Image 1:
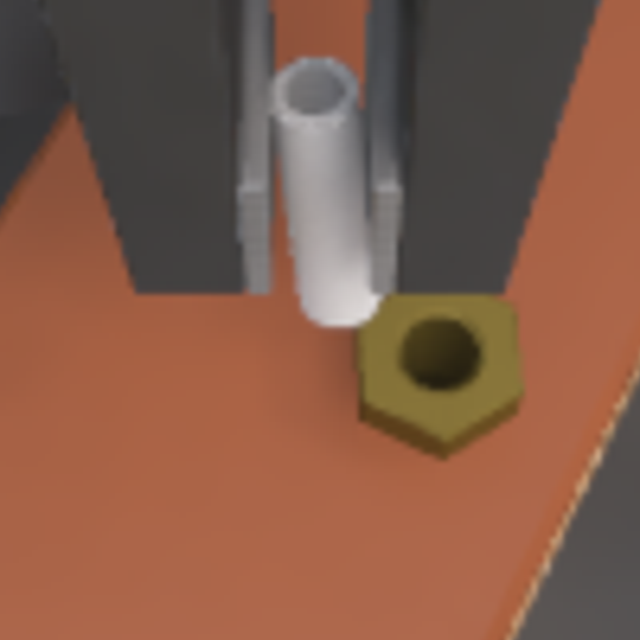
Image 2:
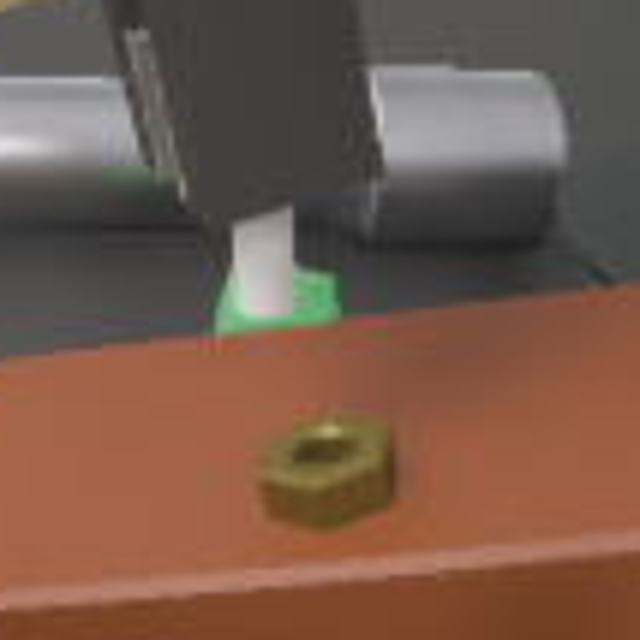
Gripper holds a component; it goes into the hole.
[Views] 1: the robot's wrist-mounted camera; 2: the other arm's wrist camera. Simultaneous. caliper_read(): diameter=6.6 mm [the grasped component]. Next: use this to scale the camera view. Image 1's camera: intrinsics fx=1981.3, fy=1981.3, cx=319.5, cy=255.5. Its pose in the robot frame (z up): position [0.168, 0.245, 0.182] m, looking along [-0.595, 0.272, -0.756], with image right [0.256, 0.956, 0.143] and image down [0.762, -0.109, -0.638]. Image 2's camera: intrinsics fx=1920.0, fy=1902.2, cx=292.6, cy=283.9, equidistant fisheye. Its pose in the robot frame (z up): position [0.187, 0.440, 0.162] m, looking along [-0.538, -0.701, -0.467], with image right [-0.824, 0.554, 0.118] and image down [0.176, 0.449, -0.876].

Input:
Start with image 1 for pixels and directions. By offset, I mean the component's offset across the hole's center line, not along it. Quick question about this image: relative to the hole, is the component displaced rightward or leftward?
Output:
It's displaced leftward.
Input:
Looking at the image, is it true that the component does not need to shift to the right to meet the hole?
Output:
No
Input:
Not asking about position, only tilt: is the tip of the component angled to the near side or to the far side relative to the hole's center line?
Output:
Near side
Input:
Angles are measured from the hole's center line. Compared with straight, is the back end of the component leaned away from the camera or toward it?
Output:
Away from the camera
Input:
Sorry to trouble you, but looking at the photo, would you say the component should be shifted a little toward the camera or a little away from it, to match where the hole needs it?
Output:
away
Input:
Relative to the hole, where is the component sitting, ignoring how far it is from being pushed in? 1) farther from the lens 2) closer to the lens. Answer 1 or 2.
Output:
2
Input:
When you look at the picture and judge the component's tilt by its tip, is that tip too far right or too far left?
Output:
The tip is too far right.
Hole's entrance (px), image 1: (439,350)
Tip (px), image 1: (340,292)
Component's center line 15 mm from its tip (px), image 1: (325,183)
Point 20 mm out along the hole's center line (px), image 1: (454,258)
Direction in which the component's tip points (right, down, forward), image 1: [0.08, 0.56, 0.82]
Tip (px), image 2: (267,308)
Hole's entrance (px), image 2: (323,446)
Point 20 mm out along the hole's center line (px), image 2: (287,288)
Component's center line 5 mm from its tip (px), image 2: (264,266)
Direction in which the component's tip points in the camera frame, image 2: [0.05, 0.95, 0.31]
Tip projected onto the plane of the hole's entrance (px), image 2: (292,415)
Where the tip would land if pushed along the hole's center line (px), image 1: (338,355)
